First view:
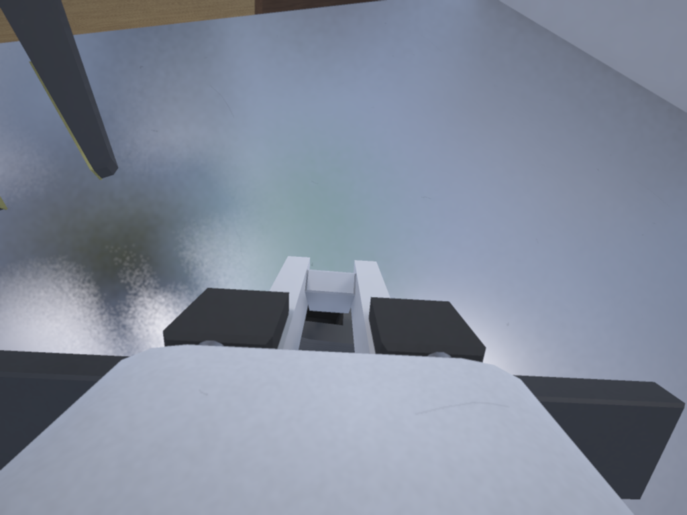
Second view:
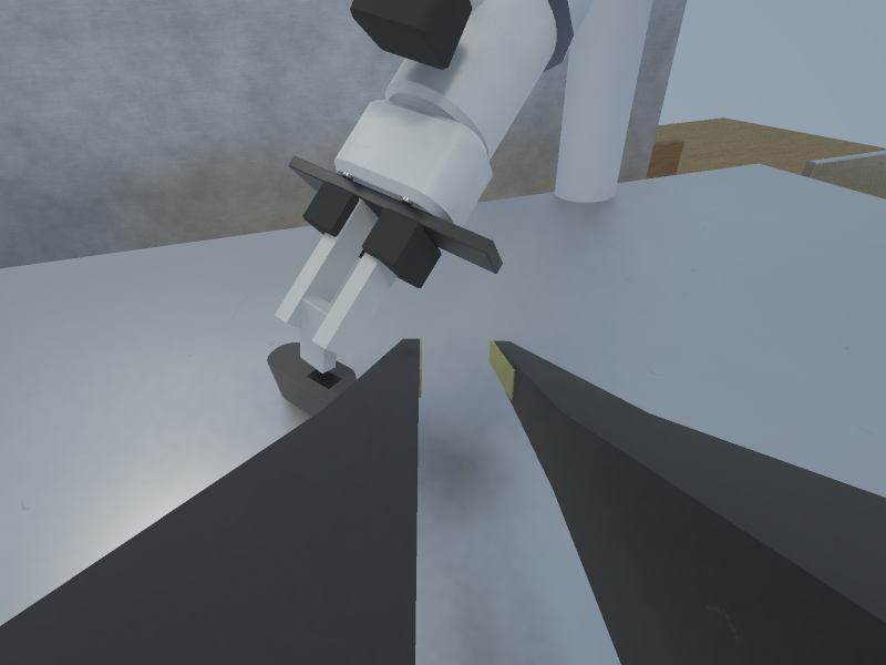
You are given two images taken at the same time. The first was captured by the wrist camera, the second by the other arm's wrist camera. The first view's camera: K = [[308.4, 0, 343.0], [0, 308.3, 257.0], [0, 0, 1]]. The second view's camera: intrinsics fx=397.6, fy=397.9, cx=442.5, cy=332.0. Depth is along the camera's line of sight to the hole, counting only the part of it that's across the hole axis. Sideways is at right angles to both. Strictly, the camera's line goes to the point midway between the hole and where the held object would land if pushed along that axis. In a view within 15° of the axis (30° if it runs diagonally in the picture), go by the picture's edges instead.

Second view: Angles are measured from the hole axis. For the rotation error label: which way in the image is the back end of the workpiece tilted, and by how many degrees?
Right, 16.5°

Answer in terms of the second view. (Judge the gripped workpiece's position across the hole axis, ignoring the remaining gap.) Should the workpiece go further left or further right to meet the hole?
right
